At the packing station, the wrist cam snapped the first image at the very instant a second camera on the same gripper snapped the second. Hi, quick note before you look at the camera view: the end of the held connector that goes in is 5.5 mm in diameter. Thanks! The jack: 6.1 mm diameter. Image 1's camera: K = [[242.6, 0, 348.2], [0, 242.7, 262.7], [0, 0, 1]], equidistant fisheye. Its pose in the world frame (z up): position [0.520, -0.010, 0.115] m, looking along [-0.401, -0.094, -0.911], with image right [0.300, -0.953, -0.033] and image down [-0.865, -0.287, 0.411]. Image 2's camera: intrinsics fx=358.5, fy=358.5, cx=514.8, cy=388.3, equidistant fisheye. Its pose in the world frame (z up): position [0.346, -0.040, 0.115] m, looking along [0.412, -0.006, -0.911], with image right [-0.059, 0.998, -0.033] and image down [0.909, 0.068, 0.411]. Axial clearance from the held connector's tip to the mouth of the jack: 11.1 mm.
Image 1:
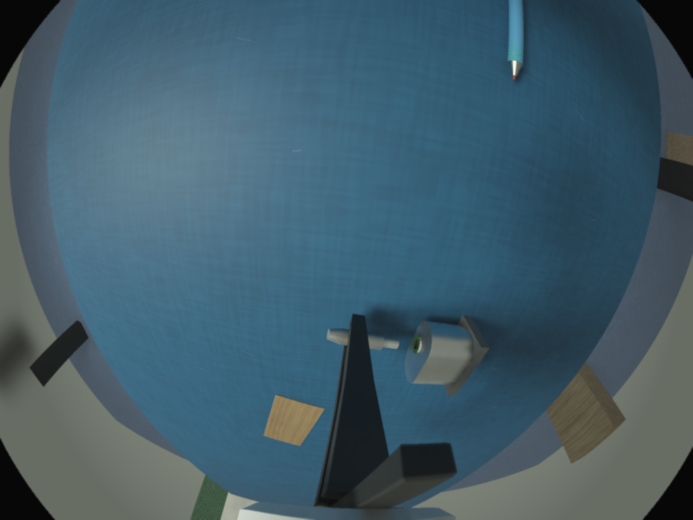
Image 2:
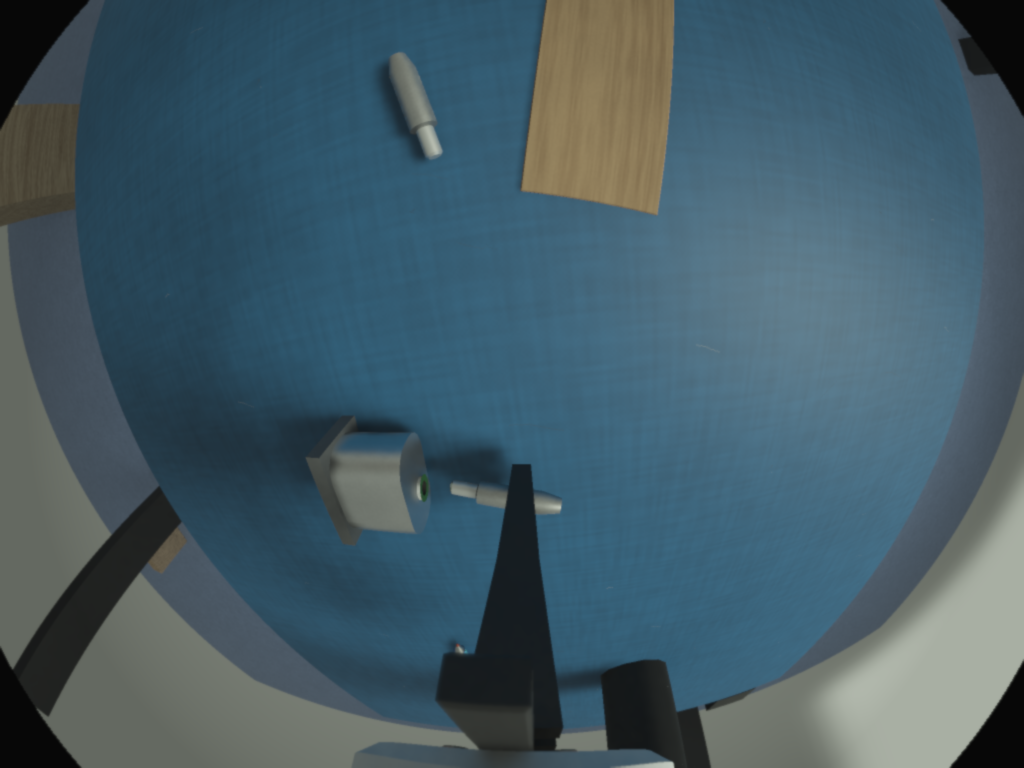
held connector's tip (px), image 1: [397, 344]
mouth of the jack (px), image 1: [416, 344]
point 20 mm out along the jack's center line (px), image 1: [383, 340]
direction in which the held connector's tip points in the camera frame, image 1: [0.95, 0.23, 0.23]
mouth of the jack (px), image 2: [424, 488]
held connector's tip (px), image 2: [451, 486]
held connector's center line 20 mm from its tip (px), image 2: [503, 496]
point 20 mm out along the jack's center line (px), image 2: [475, 489]
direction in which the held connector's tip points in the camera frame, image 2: [-0.98, -0.13, 0.14]
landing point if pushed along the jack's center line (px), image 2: [423, 485]
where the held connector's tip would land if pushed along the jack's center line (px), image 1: [415, 346]
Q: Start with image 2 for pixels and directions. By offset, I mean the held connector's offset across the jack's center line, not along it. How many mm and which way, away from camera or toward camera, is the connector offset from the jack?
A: 1.1 mm toward the camera.
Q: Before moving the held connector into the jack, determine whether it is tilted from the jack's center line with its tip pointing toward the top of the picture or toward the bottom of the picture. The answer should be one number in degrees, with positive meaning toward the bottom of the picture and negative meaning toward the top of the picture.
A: -10
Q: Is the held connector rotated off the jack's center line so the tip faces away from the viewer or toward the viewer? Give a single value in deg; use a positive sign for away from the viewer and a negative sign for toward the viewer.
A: 2
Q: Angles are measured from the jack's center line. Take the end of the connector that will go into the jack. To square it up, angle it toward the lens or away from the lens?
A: Toward the lens
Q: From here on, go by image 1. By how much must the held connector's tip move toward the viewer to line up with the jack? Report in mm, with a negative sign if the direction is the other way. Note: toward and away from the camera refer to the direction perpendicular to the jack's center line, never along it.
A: 0.7
